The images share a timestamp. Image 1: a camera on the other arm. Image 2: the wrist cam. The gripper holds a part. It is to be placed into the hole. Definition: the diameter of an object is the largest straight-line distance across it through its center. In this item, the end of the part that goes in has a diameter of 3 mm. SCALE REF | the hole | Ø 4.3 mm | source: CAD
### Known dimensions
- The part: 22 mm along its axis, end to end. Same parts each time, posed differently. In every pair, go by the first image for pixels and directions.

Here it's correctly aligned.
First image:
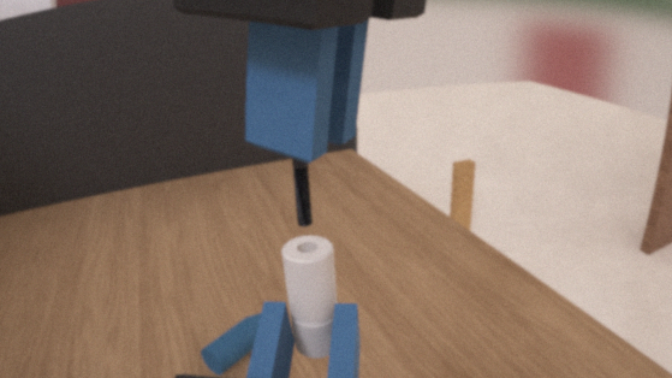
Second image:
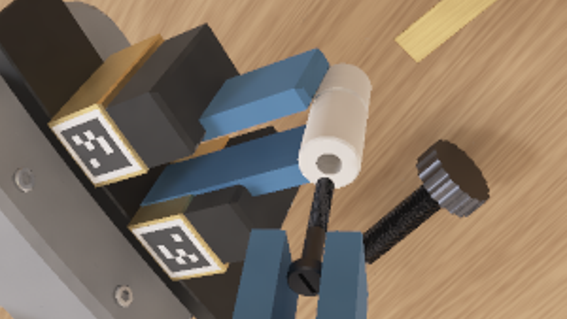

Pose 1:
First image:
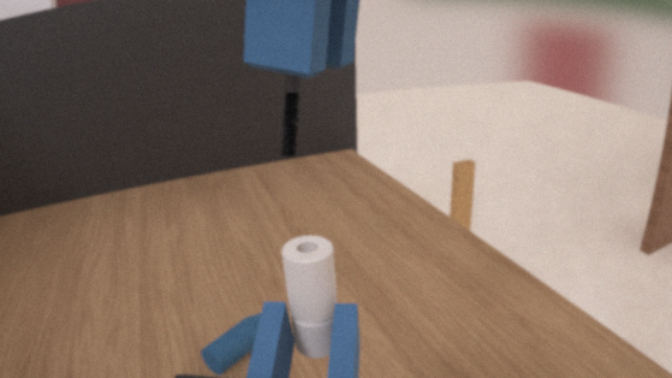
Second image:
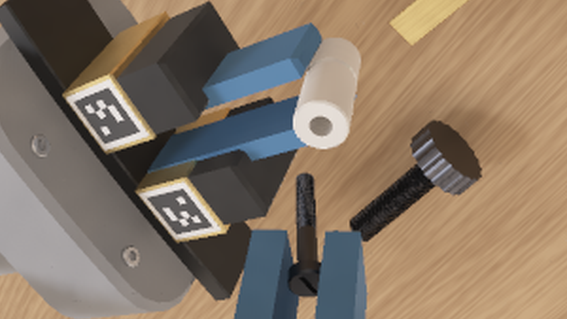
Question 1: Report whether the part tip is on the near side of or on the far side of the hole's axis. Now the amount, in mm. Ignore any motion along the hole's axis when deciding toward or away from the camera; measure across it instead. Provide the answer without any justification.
far side, 1 mm
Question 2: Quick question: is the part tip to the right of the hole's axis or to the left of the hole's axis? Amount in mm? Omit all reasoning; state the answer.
left, 2 mm
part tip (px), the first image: (288,155)
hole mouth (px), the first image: (307,247)

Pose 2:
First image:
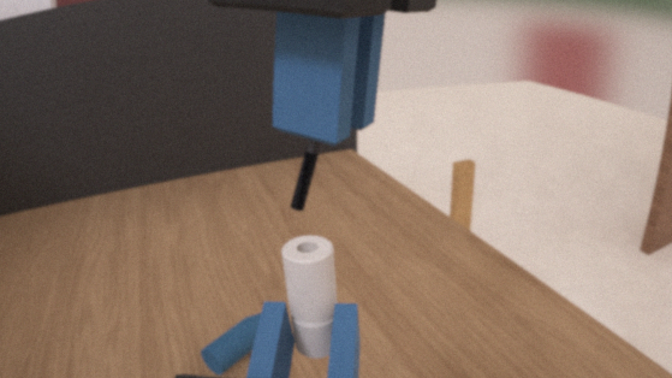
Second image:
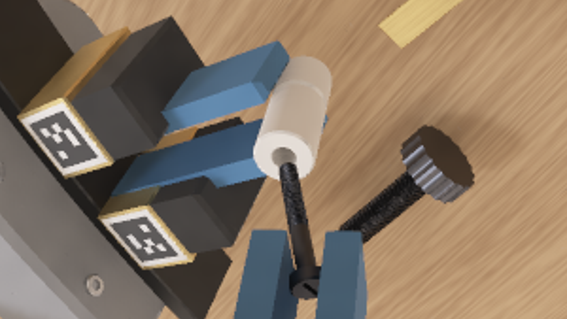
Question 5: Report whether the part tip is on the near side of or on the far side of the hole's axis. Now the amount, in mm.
far side, 4 mm
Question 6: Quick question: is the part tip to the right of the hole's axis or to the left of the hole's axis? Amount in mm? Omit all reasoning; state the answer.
left, 1 mm
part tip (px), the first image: (296,208)
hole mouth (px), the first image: (307,247)

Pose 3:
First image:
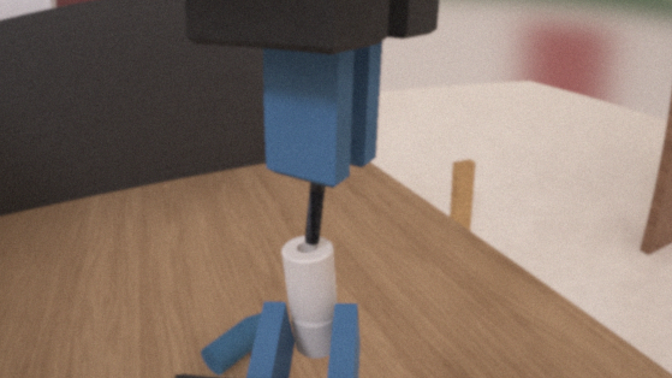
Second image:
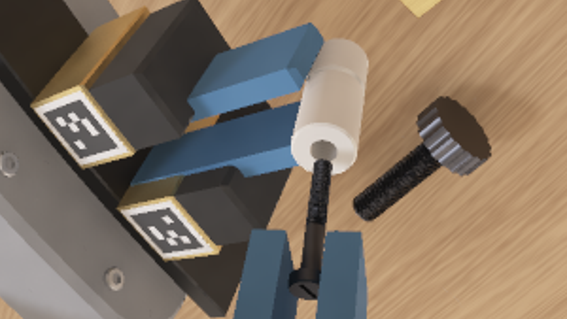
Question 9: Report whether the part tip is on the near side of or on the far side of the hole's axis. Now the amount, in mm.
near side, 1 mm
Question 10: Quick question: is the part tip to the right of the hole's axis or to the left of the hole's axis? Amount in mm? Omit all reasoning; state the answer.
right, 1 mm
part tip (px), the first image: (311,241)
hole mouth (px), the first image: (307,247)
